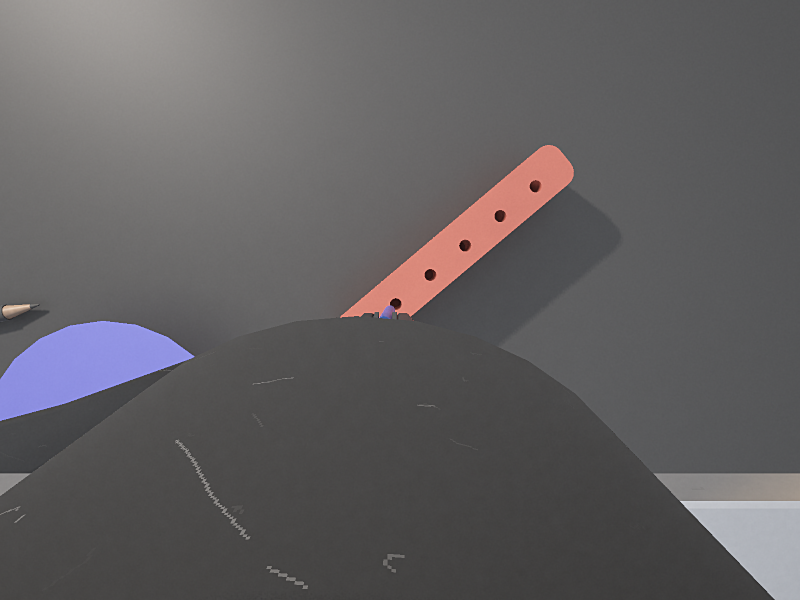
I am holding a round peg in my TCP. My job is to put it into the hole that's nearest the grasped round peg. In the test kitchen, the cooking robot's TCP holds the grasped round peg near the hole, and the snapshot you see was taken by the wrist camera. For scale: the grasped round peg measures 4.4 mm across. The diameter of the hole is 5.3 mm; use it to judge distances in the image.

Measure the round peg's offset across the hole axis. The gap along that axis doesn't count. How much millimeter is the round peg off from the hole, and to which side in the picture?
2.5 mm to the left
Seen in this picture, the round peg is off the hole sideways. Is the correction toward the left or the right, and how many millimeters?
Toward the right, 2.5 mm
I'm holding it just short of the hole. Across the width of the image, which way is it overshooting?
To the left.
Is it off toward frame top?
No
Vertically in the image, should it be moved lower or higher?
Higher
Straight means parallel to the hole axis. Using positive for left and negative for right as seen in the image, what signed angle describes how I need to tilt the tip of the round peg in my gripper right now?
2°
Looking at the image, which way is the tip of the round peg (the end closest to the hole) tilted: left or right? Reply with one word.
right
